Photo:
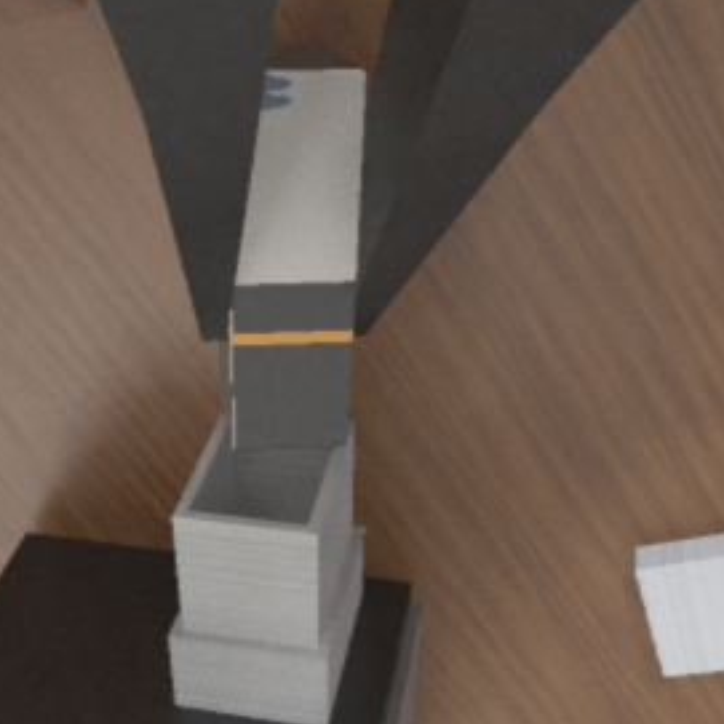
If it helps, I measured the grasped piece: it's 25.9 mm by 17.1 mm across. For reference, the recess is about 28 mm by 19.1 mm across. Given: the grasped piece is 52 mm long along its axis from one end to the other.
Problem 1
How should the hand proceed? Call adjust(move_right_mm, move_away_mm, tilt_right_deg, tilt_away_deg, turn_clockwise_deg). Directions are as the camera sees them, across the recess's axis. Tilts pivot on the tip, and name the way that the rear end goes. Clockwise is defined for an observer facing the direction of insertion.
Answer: adjust(-2.1, -0.6, -2, -9, 20)

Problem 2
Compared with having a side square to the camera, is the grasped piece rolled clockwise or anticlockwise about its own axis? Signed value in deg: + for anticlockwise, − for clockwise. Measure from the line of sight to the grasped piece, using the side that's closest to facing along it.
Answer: 7.4

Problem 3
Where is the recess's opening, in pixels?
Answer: (268, 466)

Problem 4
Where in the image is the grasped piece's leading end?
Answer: (279, 414)

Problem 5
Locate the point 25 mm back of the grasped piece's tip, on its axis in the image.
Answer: (282, 257)

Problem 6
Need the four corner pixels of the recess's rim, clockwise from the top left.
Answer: (232, 414), (341, 426), (308, 525), (187, 510)

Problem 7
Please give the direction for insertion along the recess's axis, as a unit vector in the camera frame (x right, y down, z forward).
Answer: [0.04, 0.77, 0.64]

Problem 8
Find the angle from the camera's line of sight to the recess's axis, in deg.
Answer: 54.9

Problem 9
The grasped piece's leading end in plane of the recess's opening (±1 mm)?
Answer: No

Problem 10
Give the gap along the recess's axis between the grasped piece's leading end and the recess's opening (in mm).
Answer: 9.5

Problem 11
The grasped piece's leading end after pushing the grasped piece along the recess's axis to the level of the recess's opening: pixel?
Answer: (280, 464)

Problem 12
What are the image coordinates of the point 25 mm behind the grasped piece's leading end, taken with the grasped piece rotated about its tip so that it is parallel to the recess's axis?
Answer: (276, 268)

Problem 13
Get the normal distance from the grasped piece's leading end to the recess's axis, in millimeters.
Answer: 2.2
